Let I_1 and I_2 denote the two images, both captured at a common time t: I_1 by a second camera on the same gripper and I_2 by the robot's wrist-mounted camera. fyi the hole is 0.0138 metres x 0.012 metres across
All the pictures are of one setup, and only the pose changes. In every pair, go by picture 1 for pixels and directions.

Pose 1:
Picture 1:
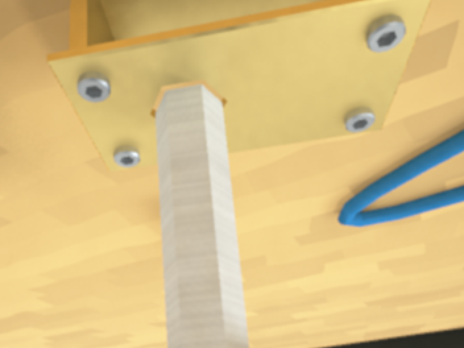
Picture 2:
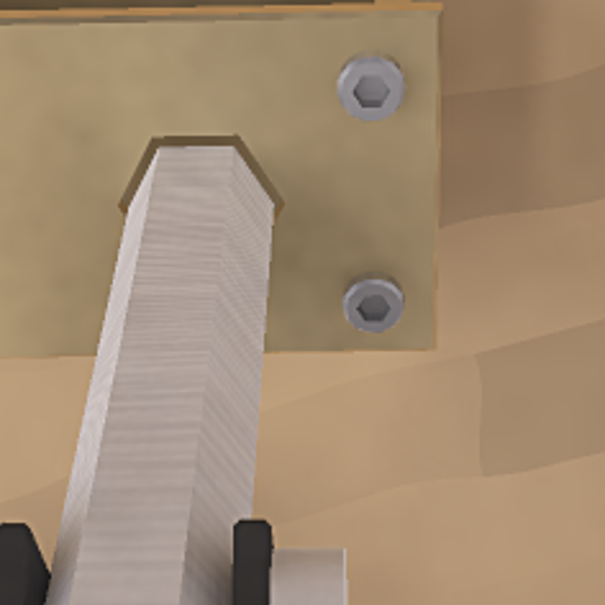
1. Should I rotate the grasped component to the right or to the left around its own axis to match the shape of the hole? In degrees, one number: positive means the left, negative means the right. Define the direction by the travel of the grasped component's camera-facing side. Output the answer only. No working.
0
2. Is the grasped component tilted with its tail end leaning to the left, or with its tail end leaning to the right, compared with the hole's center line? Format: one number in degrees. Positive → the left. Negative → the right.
0
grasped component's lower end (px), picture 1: x=188, y=108

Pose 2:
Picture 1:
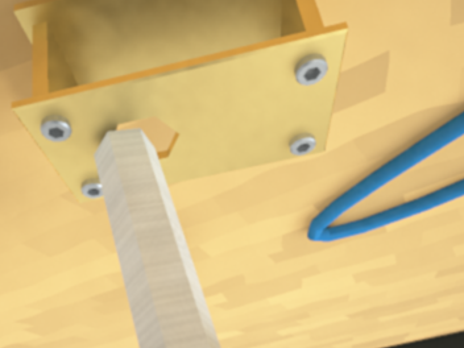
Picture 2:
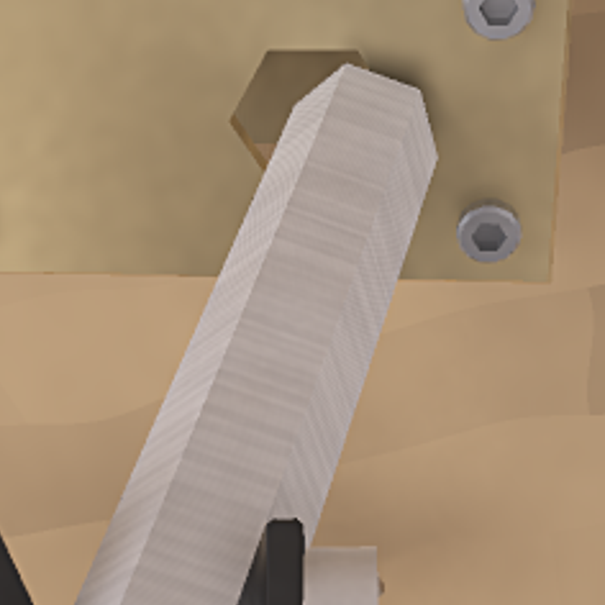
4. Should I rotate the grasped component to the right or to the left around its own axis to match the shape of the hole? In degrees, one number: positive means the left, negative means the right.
16
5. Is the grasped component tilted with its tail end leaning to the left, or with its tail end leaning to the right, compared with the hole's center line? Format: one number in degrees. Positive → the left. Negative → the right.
-8
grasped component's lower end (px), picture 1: x=124, y=151

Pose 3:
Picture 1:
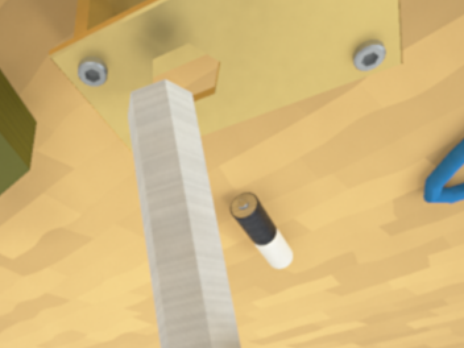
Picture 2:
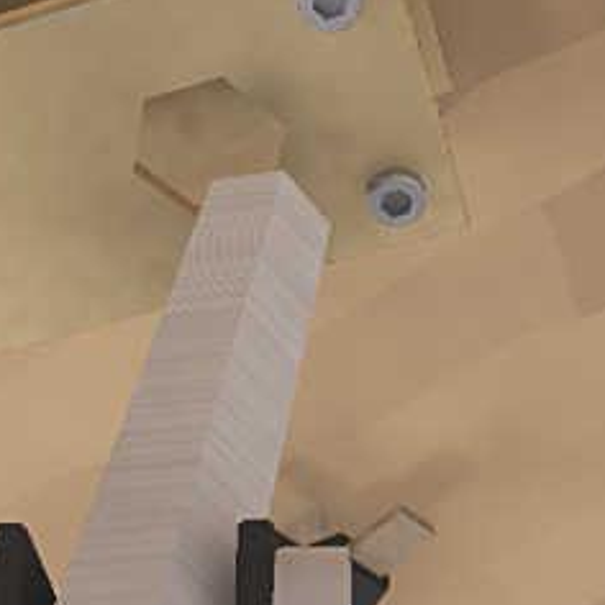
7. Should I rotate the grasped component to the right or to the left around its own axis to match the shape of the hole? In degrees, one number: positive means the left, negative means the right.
7
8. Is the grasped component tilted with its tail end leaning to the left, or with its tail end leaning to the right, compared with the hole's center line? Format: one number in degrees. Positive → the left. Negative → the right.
-7
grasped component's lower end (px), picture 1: x=159, y=104
